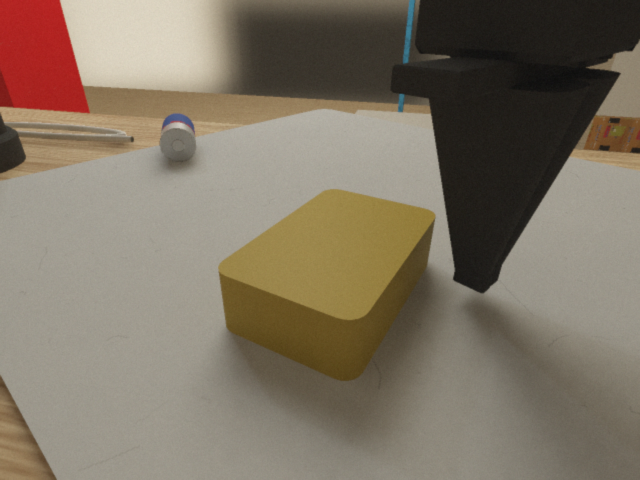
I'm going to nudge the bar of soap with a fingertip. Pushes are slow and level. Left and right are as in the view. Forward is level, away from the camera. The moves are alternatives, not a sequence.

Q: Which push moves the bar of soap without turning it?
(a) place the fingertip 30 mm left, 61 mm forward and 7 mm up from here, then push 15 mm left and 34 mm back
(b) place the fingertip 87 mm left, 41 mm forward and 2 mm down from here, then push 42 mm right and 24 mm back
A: (a)

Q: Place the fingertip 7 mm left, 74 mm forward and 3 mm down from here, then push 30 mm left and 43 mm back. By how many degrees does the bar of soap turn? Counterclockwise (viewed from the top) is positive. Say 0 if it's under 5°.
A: 0

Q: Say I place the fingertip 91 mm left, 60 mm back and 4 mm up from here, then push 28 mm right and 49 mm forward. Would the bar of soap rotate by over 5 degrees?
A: No.

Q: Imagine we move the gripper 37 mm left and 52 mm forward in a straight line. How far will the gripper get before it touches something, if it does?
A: About 13 mm

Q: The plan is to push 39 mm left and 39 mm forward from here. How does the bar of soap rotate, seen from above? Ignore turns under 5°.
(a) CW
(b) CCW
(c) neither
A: b

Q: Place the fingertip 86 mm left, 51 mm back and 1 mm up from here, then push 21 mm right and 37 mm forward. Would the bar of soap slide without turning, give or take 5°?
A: Yes.

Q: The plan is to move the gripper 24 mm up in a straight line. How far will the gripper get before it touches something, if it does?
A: All the way

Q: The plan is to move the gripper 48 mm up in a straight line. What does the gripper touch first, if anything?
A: Nothing

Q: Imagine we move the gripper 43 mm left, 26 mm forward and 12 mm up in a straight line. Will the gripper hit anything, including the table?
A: Yes
